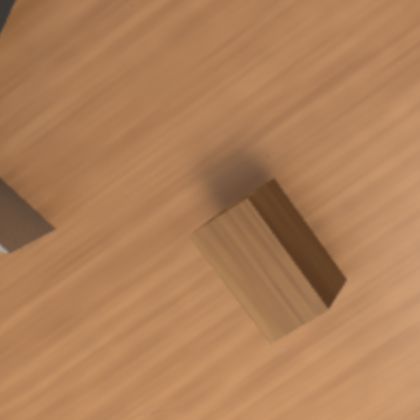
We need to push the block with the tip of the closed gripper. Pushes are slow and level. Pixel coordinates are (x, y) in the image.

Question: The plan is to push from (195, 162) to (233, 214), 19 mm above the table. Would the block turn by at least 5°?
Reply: No.
